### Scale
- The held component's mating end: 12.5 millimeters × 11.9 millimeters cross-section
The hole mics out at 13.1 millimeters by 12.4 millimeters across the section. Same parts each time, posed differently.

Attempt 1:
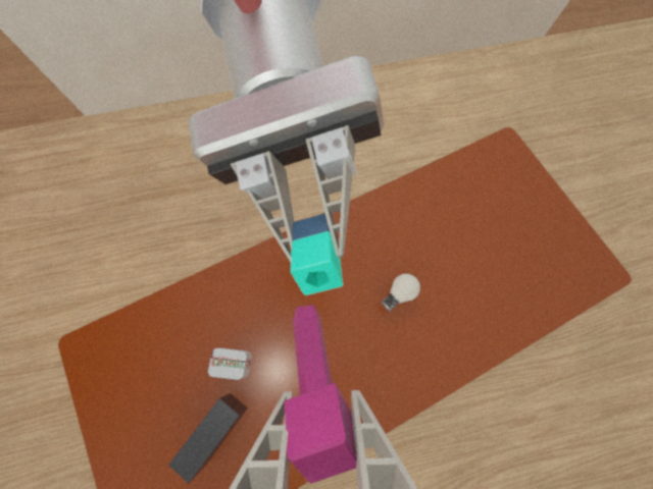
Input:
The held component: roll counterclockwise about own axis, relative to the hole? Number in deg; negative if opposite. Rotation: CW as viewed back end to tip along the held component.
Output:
0
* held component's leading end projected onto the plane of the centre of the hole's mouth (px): (306, 280)

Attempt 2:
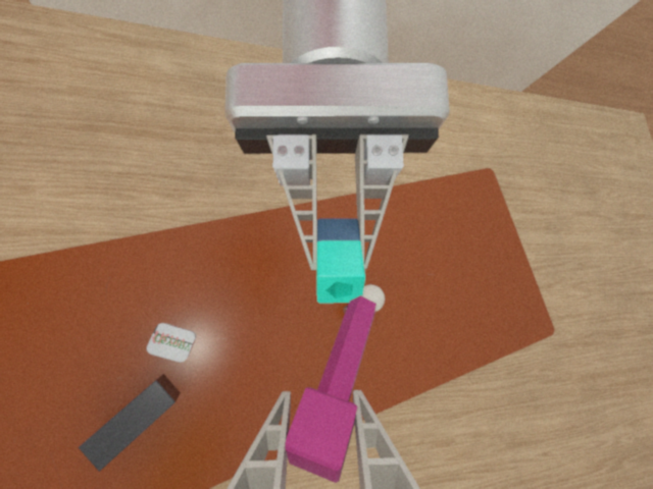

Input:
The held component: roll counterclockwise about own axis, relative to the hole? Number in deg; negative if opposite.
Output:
0
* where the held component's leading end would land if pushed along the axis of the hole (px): (362, 289)

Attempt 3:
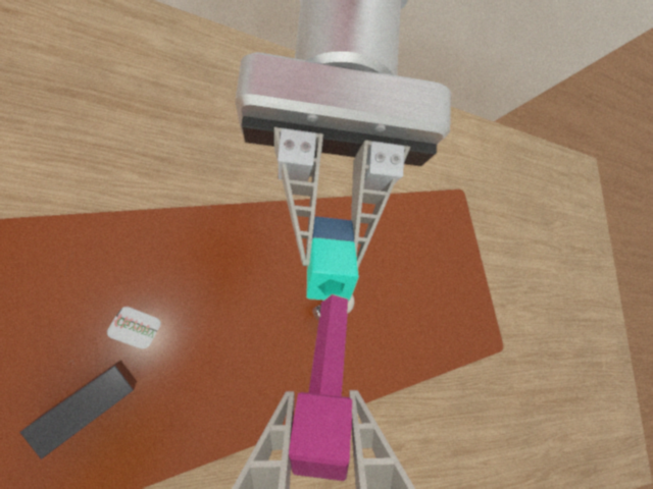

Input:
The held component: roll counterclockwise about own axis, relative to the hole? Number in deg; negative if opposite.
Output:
9
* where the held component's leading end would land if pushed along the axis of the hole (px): (335, 286)

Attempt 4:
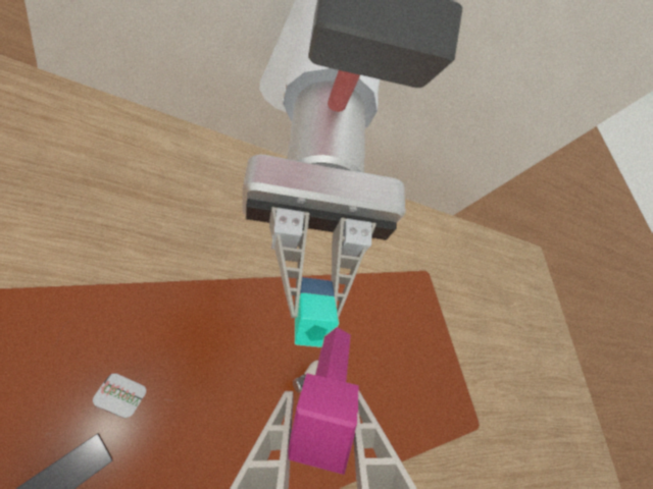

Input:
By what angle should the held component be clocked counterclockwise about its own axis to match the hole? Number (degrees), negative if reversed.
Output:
-1
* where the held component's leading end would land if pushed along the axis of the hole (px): (333, 305)

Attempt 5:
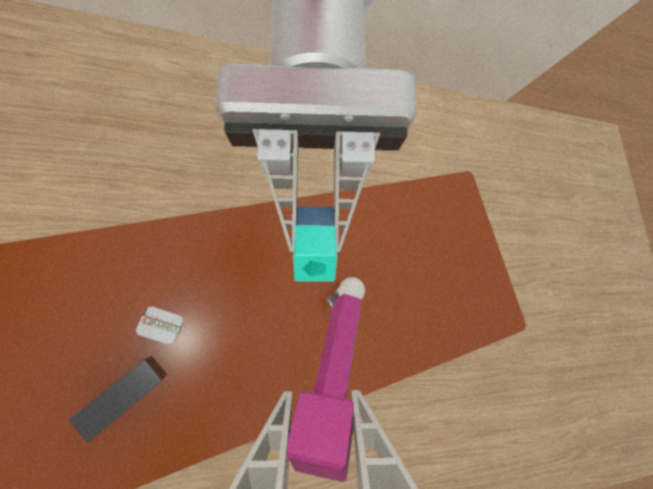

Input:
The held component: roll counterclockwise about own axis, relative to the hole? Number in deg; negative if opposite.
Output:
6
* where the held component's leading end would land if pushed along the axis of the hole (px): (345, 258)

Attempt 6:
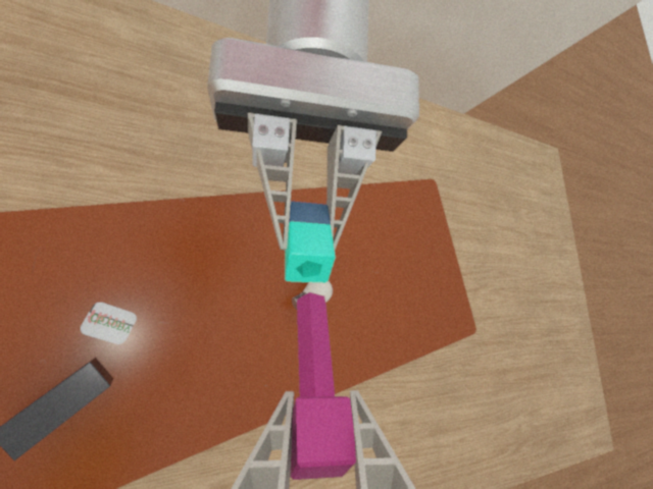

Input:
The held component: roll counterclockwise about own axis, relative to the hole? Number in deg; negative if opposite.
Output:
0
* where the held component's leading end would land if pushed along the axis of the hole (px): (309, 269)
